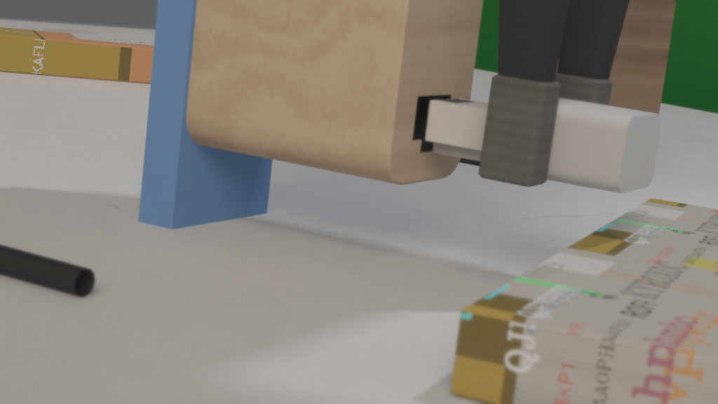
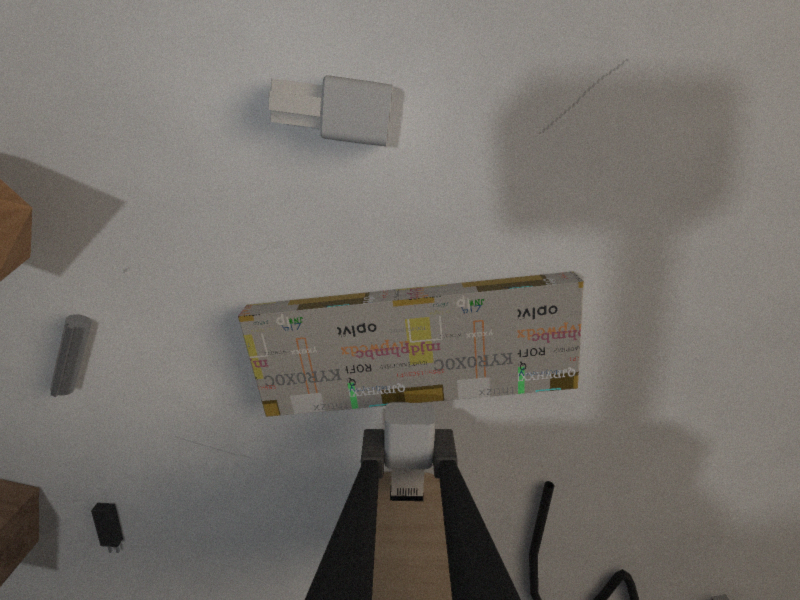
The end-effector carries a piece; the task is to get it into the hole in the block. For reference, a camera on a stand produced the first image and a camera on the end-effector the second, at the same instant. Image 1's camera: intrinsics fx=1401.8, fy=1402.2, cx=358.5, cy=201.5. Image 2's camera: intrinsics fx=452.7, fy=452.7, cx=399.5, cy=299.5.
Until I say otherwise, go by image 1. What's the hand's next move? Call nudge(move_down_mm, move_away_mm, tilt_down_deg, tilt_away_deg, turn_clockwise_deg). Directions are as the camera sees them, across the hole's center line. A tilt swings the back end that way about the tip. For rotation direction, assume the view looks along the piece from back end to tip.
nudge(0.0, 0.0, 0, 0, 0)
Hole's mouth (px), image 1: (432, 117)
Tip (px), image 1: (442, 118)
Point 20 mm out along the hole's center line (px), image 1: (542, 136)
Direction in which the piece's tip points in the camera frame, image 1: [-0.86, -0.18, 0.48]
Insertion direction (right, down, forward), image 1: [-0.86, -0.18, 0.48]
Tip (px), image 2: (406, 489)
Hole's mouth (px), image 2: (406, 493)
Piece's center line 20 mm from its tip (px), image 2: (408, 446)
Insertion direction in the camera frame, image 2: [-0.03, 0.92, 0.40]
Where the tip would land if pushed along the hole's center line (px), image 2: (406, 493)
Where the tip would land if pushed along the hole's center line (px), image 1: (432, 117)
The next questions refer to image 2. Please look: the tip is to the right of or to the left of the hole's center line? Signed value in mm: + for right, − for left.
0
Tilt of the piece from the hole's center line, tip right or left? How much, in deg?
0°
